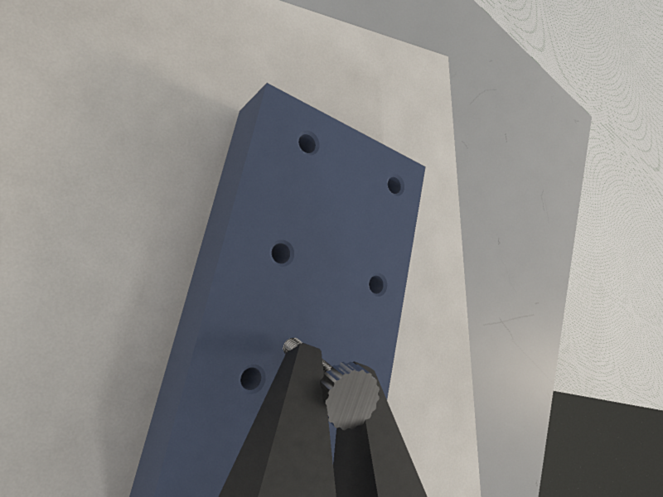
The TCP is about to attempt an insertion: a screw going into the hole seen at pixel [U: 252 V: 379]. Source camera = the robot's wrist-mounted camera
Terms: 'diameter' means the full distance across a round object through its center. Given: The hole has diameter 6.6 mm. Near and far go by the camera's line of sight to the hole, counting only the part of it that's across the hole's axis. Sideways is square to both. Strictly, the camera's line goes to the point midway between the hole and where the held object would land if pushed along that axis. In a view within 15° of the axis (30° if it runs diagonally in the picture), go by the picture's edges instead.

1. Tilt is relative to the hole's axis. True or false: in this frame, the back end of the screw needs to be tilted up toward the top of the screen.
True

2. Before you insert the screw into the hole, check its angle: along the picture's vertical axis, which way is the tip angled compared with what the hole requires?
Up

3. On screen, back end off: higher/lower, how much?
Lower, 14°

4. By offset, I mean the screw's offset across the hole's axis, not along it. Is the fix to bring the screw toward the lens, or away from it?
Toward the lens, 7.6 mm.

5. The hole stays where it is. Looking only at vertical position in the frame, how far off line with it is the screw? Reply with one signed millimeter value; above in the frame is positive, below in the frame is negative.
+12.1 mm

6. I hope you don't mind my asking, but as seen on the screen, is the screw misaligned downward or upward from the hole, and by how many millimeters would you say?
Upward, 12.1 mm

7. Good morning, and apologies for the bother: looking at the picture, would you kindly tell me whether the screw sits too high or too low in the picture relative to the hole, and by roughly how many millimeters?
Too high, by 12.1 mm
